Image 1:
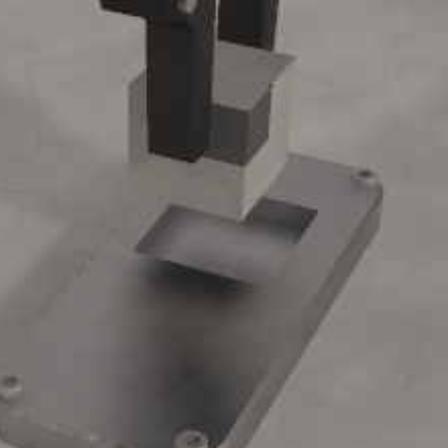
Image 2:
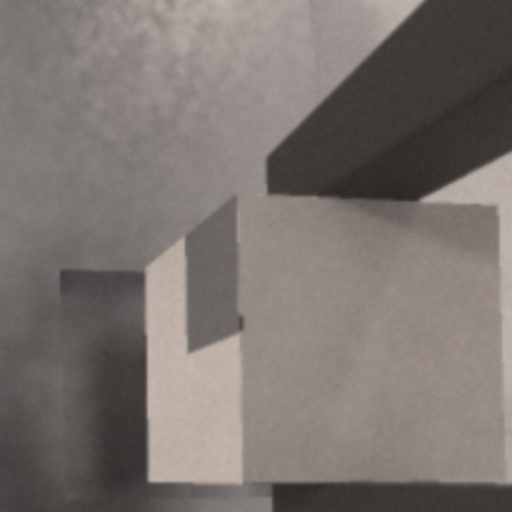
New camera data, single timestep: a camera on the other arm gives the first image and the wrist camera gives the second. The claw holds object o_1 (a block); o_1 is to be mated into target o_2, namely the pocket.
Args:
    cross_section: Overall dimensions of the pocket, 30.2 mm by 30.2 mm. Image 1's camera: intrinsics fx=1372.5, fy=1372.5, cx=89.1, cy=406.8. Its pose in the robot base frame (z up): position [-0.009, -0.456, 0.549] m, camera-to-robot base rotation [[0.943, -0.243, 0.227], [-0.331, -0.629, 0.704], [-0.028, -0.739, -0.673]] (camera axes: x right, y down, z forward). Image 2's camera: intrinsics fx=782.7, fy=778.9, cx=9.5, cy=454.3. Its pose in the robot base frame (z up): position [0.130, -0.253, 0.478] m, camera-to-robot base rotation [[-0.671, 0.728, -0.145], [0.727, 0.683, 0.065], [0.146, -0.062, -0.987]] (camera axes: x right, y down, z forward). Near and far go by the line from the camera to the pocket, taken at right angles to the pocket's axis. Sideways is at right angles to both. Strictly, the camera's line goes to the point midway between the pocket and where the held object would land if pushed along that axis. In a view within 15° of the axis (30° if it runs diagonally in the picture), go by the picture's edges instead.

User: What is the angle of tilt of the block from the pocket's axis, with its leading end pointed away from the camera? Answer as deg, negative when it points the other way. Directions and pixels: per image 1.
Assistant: -2
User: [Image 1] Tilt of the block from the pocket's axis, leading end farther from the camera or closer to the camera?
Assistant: Closer
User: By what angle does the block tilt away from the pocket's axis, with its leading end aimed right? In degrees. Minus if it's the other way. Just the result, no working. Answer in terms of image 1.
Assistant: -1
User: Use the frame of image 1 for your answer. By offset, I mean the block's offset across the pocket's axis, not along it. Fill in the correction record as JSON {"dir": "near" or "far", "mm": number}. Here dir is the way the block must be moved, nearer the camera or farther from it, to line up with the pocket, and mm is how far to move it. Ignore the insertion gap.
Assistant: {"dir": "near", "mm": 2.4}
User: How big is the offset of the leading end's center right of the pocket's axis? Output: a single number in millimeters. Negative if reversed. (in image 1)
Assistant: -4.4
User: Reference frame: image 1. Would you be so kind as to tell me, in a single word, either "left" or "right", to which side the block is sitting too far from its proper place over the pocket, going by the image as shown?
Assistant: left
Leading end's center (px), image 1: (208, 178)
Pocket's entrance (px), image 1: (227, 230)
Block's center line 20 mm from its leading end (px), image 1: (212, 90)
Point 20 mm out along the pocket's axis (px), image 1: (231, 149)
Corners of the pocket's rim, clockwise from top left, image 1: (191, 178), (319, 210), (267, 288), (132, 250)
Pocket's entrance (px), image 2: (174, 384)
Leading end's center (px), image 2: (248, 375)
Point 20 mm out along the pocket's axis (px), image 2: (240, 356)
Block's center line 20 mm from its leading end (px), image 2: (345, 348)
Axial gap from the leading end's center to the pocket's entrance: 11.4 mm
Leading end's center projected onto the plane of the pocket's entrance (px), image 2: (210, 389)
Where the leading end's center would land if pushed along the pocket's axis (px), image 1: (206, 223)
